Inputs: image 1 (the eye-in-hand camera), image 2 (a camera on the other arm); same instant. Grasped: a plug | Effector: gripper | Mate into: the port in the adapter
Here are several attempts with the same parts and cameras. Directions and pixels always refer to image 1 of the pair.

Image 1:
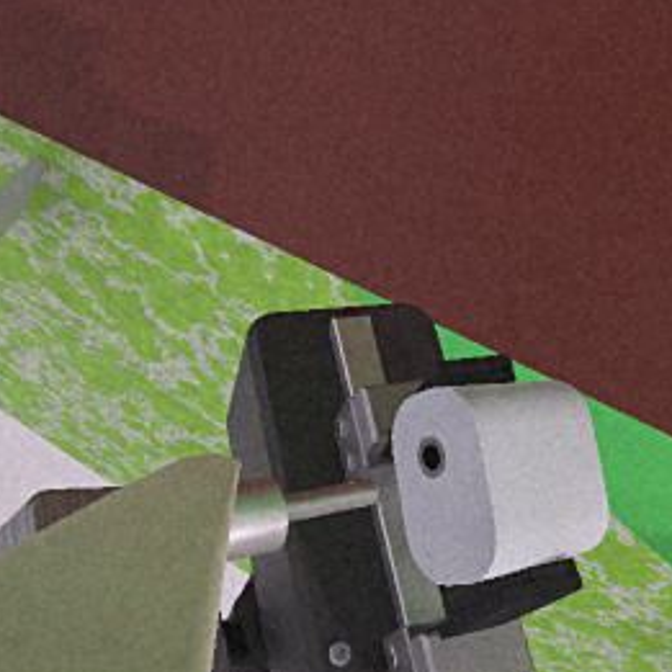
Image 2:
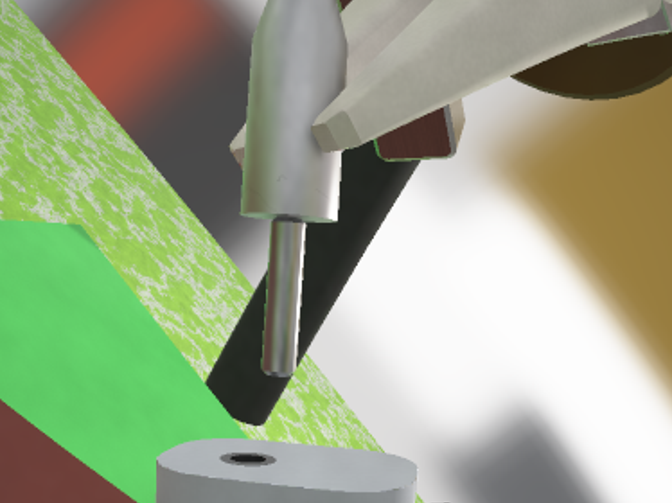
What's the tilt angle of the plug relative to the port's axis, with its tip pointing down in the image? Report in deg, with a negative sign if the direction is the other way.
-2.1
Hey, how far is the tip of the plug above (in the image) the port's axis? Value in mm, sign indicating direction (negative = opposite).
-4.0
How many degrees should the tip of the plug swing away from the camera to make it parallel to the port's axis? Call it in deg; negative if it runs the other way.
2.4
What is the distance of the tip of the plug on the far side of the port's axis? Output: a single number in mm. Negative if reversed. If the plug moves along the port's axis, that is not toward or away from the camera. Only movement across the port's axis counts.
2.2
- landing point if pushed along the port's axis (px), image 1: (426, 482)

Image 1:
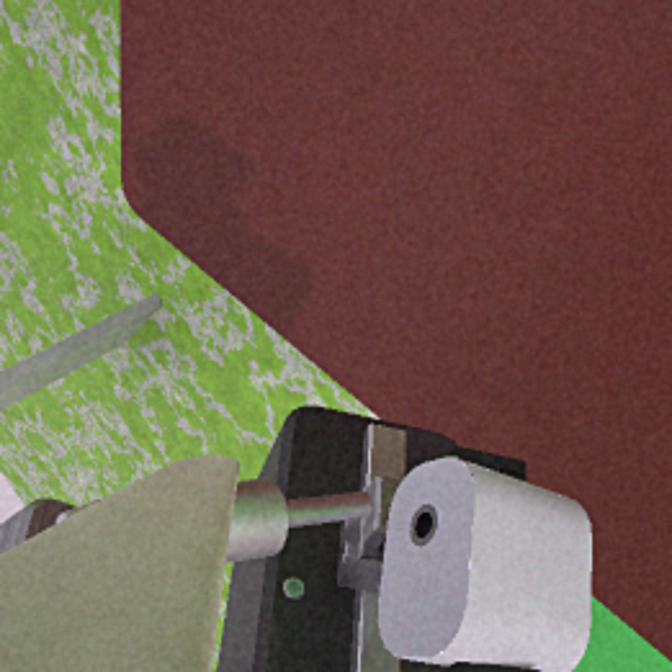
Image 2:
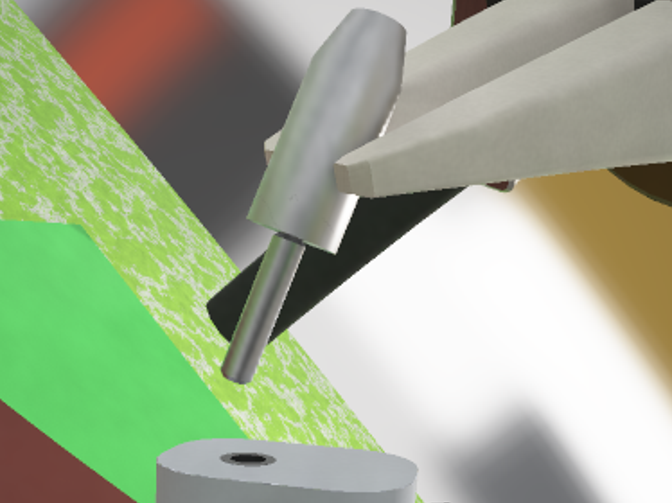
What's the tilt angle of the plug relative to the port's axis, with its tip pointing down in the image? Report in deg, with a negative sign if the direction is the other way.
-18.4
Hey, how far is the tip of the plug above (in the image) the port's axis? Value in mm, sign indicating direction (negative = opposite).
0.7
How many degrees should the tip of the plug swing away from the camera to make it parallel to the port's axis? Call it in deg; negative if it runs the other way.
-6.8
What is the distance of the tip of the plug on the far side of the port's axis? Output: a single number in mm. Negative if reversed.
2.6
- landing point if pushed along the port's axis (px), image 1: (415, 518)

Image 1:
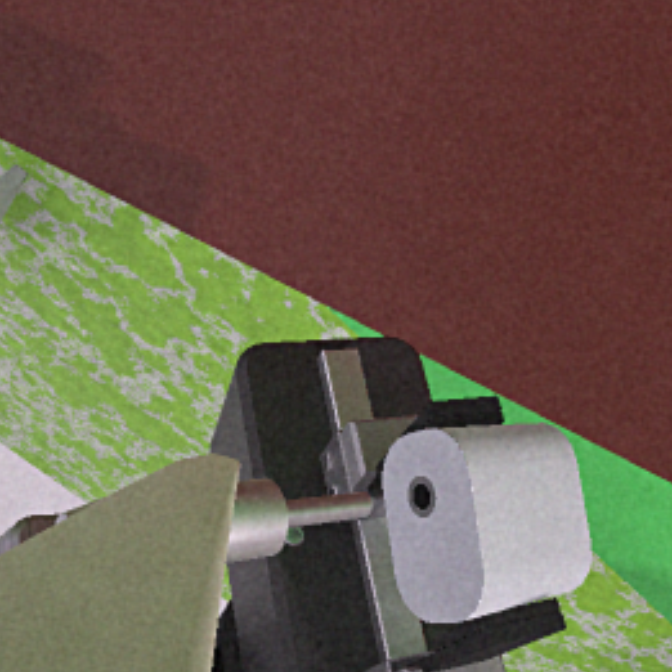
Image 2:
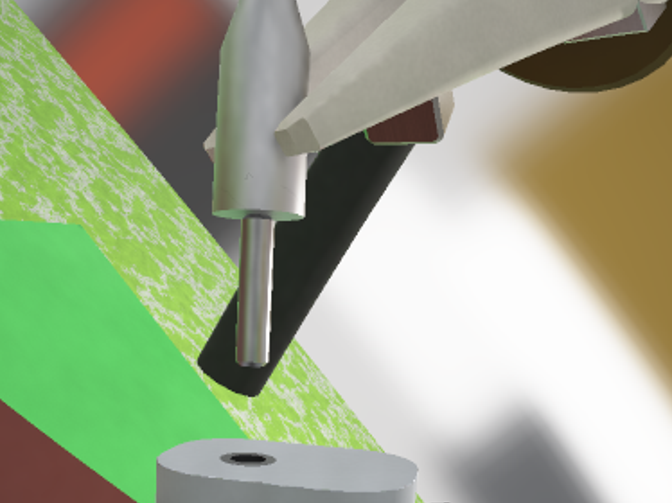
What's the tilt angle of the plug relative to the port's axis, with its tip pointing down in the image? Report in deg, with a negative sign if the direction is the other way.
0.0
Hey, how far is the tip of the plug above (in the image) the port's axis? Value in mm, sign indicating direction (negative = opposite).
0.0
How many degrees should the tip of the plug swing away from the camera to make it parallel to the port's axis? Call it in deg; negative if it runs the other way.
0.0
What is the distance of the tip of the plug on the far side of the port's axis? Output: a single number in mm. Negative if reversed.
0.0
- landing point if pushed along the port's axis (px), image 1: (421, 496)
